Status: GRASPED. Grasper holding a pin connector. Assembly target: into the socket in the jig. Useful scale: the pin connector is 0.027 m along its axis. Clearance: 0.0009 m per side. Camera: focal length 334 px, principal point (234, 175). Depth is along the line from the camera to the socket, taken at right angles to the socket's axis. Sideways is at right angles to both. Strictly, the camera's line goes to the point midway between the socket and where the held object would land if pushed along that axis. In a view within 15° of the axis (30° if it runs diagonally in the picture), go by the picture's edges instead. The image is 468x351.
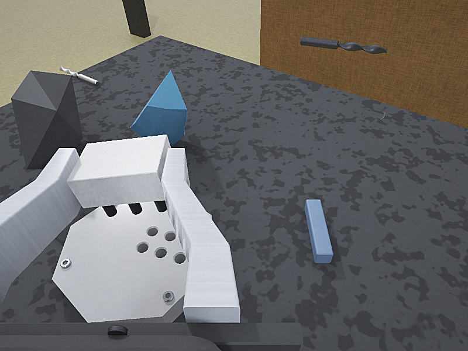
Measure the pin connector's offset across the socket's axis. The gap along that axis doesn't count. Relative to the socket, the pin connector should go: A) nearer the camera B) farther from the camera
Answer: B
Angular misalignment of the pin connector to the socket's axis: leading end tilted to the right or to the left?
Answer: Right
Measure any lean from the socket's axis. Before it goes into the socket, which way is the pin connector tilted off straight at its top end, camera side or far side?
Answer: Far side
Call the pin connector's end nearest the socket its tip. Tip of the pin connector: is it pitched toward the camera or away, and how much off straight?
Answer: Toward, 4°
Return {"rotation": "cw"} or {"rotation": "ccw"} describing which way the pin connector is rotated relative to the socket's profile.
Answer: {"rotation": "ccw"}
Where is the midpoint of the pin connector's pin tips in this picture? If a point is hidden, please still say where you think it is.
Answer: (140, 201)
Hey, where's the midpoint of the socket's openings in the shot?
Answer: (165, 244)
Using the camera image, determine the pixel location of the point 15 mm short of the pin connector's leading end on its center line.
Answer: (129, 178)
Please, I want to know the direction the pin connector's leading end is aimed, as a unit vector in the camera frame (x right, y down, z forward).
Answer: [0.14, 0.73, 0.66]
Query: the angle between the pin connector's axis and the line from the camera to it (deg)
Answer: 49
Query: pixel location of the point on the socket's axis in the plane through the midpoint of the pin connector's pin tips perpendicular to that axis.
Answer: (148, 188)
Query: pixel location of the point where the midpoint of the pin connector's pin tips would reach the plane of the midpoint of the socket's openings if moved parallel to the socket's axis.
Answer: (158, 255)
